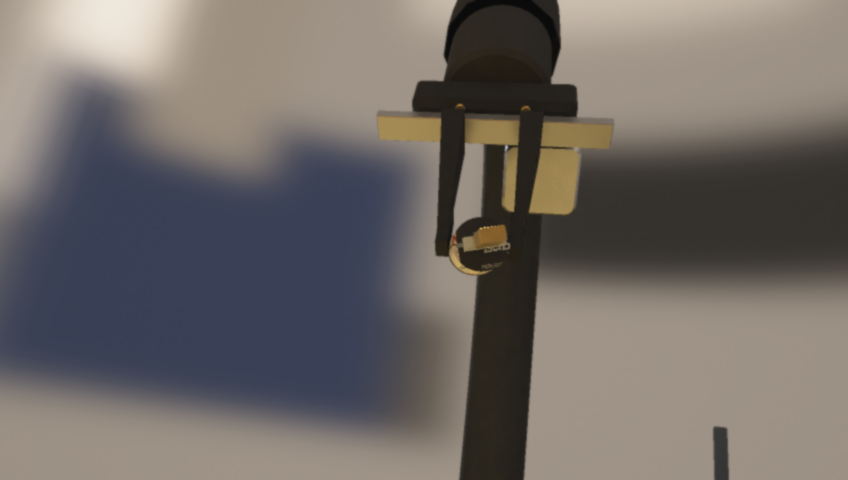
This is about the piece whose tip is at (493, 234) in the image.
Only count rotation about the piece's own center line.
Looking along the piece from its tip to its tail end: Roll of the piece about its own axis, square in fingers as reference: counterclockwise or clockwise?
counterclockwise
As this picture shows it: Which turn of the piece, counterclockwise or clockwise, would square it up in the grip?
clockwise
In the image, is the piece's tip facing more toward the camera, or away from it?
toward
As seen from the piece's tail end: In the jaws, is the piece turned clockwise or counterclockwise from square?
clockwise
